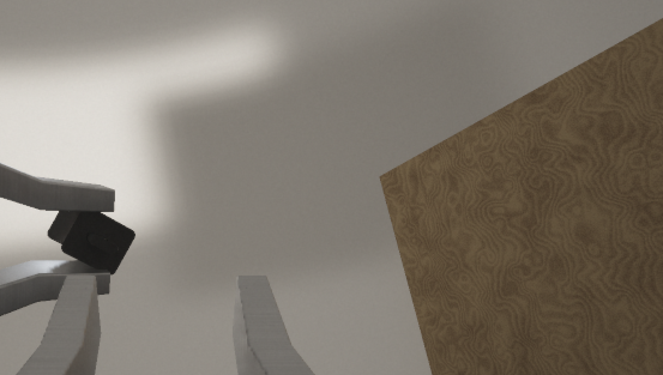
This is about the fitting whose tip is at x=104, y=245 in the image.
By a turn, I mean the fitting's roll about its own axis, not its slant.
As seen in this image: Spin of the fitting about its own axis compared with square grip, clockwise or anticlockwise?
clockwise
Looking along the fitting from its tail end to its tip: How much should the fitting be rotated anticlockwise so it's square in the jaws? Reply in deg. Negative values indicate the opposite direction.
-27
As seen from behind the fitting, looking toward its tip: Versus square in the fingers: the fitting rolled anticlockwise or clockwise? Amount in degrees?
27° anticlockwise
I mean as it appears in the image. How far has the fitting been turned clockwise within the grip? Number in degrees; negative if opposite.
27
